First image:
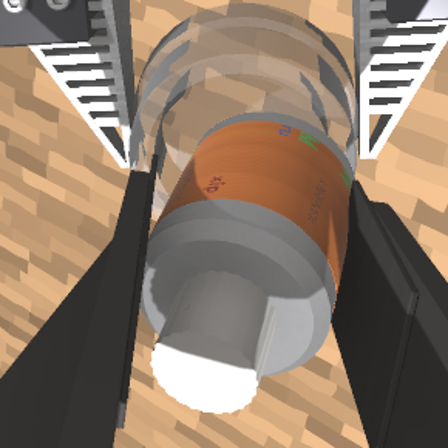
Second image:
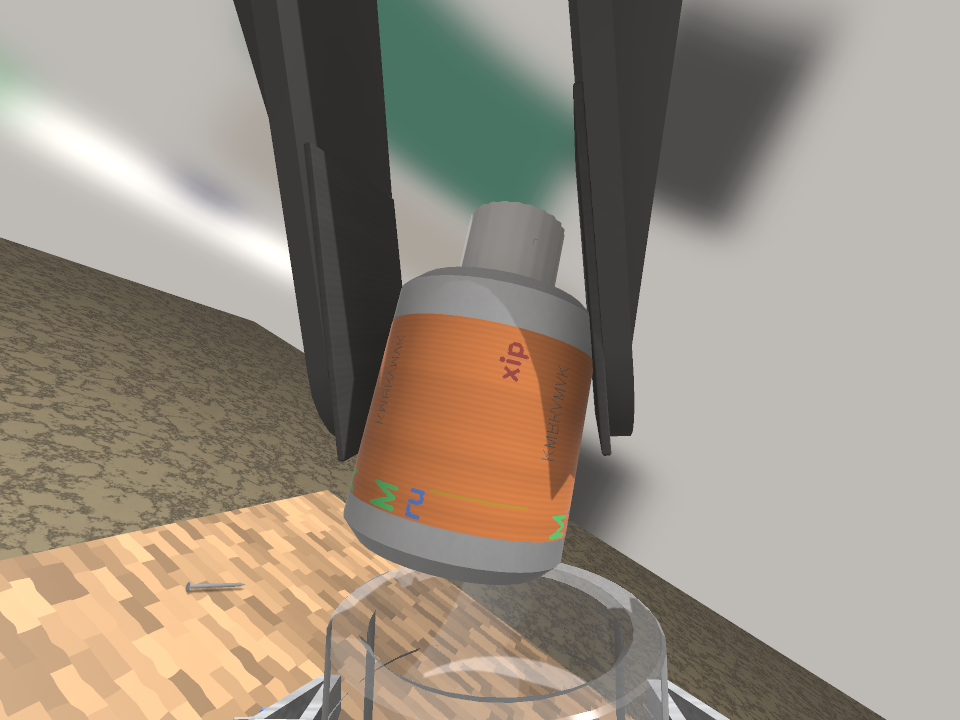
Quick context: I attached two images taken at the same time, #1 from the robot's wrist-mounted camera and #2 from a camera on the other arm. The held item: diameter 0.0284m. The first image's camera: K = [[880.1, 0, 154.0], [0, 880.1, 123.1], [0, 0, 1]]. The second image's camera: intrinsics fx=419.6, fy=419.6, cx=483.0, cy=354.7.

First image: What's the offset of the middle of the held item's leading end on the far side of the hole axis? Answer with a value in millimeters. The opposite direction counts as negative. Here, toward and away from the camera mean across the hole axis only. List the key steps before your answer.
The first image: leading end at [273, 179], hole at [240, 160]
The second image: leading end at [449, 545], hole at [494, 607]
Let g be the gap along the axis, d the offset away from the first image's camera, and s the offset to the right in the first image
s ≈ 5.8 mm
In the first image it looks 2.6 mm out along the axis: 0.48 g + 0.88 d - 0.03 s = 2.6
In the second image it looks 6.8 mm out along the axis: 0.91 g + 0.4 d + 0.03 s = 6.8
Solving: g = 7.8 mm, d = -1.1 mm
Answer: -1.1
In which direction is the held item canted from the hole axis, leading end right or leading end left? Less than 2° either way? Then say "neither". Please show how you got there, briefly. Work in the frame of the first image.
Leading end at [273, 179]
30 mm back along its center line: [232, 293]
If it were straight, that would be at [272, 285]
The difference has a component of 39.8 px left
At about 7.14 px/mm, that's 39.8 / 7.14 = 5.6 mm
Its tail end leans asin(5.6 / 30) = 11° that way, so its leading end points right
Answer: right
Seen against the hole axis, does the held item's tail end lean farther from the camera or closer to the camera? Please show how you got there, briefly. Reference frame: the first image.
If it were straight, the held item would be seen about 30° from end-on
It's seen about 35° from end-on
Its tail end leans 35 - 30 = 5° farther from the camera, so its leading end points closer to the camera
Answer: farther
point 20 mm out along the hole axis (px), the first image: [235, 220]
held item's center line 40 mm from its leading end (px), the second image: [509, 263]
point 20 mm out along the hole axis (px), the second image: [495, 449]
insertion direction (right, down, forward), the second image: [-0.01, 0.99, -0.12]
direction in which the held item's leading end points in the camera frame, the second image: [-0.21, 0.96, -0.18]
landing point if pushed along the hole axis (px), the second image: [448, 608]
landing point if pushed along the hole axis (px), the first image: [273, 157]
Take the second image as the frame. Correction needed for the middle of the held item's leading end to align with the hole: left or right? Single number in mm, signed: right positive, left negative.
5.9
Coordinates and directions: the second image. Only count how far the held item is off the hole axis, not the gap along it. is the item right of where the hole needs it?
no
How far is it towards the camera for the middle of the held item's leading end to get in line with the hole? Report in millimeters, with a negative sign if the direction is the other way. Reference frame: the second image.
-0.1
